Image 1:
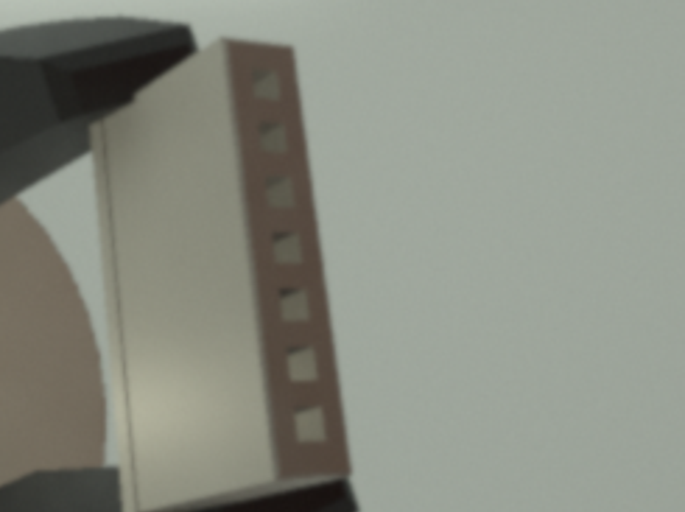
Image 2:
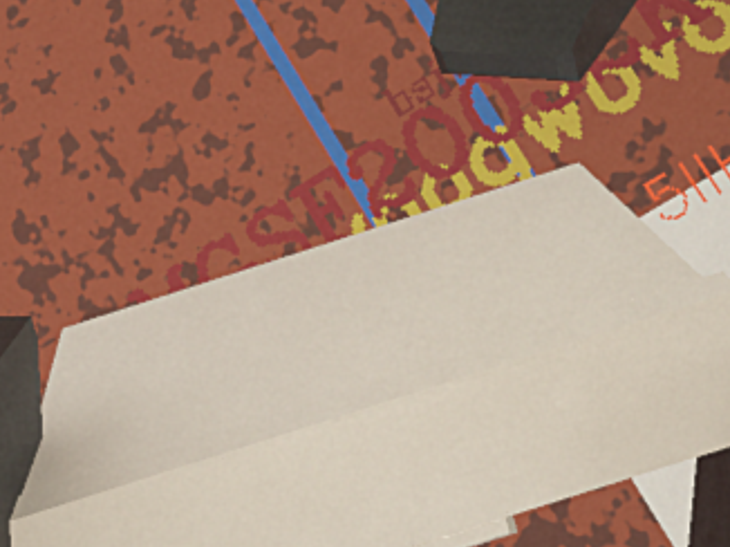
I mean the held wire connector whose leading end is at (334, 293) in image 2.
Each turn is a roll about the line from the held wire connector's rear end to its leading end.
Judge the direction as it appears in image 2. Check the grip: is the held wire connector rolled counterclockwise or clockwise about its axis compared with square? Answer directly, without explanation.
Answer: Counterclockwise

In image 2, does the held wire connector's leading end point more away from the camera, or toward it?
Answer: Away

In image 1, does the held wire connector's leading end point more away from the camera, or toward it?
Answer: Toward
